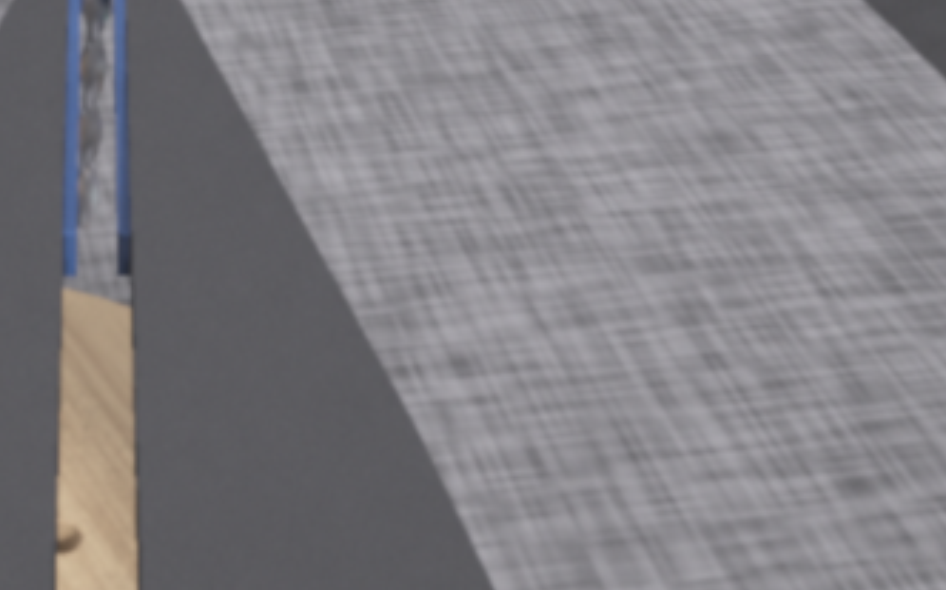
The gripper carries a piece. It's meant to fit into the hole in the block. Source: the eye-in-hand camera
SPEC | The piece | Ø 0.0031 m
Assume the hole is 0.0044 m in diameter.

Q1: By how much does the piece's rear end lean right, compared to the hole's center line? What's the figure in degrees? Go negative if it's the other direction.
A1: 3
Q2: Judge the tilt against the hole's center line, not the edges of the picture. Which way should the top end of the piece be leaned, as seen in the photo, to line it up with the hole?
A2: Left
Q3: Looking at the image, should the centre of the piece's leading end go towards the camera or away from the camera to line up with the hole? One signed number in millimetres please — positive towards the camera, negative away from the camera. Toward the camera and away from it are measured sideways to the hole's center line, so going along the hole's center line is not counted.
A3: 9.7
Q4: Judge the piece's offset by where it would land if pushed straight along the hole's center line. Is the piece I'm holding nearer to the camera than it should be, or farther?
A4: It's farther than it should be.
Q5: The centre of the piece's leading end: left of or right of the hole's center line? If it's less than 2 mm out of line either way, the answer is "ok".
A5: right
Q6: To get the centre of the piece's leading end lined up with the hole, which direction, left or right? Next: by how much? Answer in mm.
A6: left, 2.6 mm
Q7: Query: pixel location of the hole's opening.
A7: (61, 536)
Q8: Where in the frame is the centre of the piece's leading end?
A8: (82, 220)
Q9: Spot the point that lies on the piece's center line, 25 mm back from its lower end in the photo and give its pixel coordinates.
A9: (94, 22)
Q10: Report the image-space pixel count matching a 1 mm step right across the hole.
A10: 8.9
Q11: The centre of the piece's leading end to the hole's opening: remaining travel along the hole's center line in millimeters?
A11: 36.8 mm
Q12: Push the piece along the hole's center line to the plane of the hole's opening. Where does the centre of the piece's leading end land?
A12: (83, 469)
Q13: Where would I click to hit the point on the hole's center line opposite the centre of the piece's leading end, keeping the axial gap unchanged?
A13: (58, 281)
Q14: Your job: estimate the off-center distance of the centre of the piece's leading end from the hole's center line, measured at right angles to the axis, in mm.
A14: 10.0 mm
